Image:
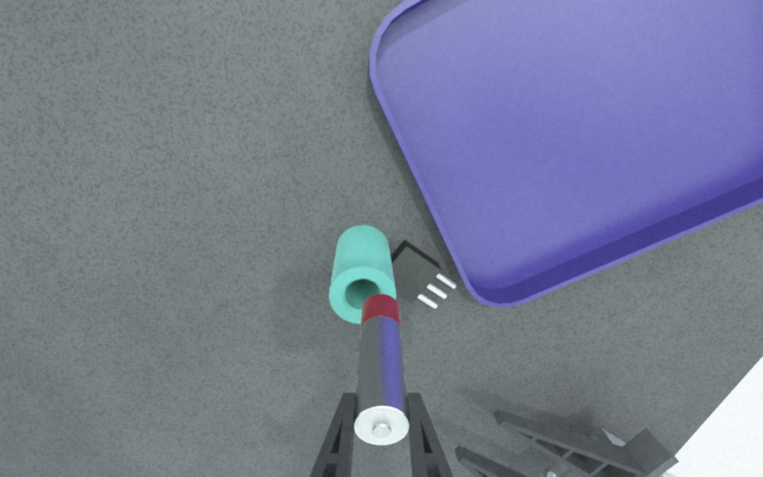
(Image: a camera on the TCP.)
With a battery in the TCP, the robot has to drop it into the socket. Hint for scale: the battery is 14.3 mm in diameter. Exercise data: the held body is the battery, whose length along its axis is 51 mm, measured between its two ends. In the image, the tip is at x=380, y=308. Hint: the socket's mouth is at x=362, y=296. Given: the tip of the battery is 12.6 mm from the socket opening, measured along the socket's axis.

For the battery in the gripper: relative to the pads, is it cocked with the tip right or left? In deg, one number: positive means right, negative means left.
-0.5
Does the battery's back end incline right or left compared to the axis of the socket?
Left
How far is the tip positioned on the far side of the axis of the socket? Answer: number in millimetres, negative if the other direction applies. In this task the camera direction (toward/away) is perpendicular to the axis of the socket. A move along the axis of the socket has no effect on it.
-2.2
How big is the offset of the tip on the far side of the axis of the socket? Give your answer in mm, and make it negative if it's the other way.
-2.2
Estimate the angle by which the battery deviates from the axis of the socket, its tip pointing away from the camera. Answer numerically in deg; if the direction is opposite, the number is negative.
-1.9
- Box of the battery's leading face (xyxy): [361, 292, 399, 323]
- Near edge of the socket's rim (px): x=362, y=280
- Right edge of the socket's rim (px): x=380, y=295
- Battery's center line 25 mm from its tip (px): x=380, y=356
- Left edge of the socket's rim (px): x=344, y=297
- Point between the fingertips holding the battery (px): x=381, y=401
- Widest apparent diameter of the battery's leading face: 38 px
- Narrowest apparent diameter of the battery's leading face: 31 px
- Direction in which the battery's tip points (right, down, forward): [-0.01, -0.43, 0.90]
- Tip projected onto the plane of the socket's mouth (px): x=379, y=291
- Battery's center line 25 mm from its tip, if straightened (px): x=383, y=354
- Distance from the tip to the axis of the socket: 7.2 mm
